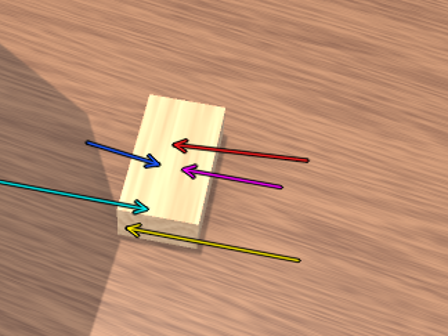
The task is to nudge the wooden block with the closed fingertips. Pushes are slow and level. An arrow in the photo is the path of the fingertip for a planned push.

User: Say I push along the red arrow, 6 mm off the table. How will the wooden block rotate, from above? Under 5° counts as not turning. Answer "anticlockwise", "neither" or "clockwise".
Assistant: anticlockwise
